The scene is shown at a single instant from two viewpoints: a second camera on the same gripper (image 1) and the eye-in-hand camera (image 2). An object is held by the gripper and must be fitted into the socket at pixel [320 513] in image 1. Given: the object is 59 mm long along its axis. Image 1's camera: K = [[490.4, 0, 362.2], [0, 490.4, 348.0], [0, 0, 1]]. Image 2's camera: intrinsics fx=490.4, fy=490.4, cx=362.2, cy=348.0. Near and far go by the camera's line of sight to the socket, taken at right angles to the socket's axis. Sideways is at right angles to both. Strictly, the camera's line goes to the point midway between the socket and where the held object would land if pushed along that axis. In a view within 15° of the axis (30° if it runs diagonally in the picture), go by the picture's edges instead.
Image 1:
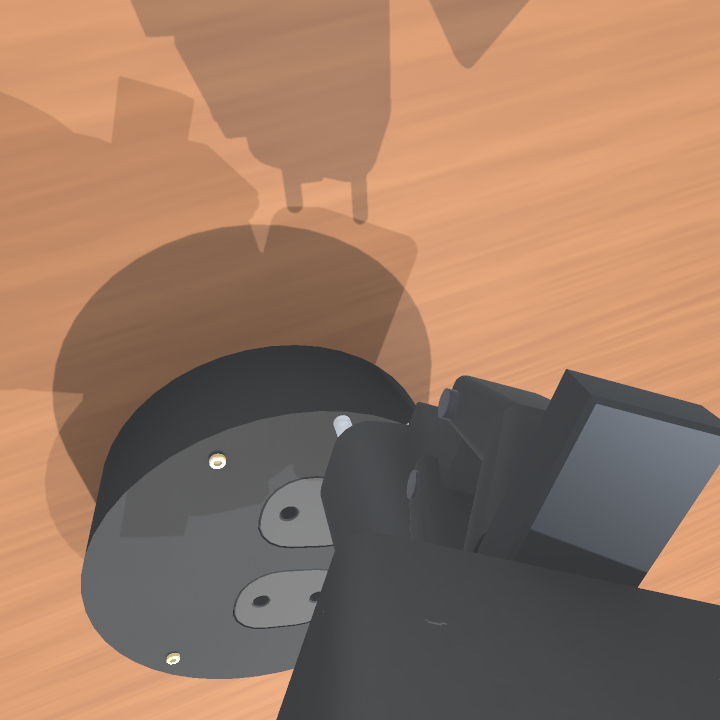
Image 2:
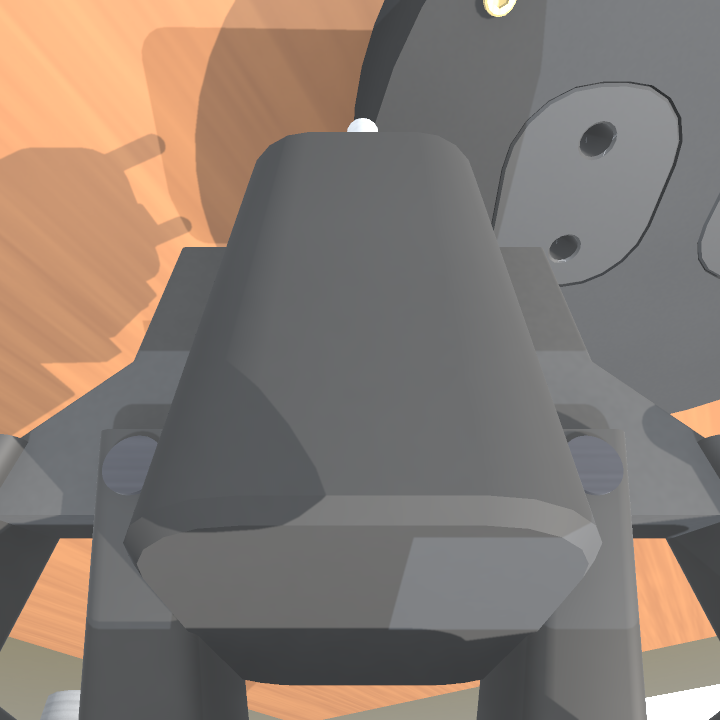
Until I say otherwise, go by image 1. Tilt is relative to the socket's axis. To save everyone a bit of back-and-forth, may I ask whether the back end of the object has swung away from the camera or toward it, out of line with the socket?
Toward

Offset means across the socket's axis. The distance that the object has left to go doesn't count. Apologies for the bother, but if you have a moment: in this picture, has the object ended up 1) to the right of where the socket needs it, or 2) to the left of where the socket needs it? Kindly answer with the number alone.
1

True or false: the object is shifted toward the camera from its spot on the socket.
True
